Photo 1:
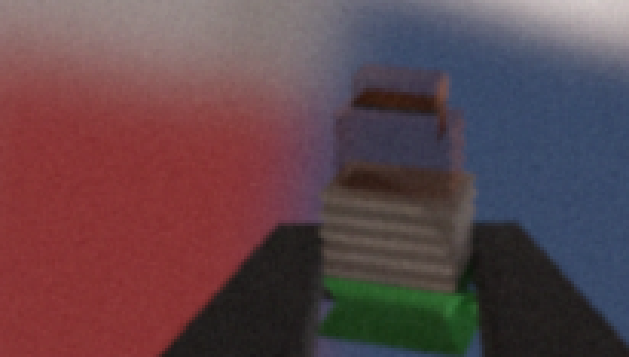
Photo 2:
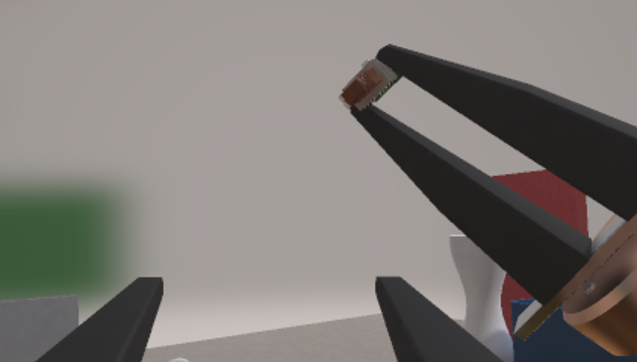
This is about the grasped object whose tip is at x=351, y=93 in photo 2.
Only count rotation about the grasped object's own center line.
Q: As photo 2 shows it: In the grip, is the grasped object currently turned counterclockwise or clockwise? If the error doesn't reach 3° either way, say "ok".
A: clockwise
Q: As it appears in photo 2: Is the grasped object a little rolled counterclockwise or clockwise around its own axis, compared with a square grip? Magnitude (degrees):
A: 16.5° clockwise
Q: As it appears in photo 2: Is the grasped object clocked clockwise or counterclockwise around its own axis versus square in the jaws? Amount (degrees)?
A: 16.5° clockwise
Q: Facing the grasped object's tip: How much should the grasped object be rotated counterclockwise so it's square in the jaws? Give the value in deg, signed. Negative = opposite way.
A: 16.5
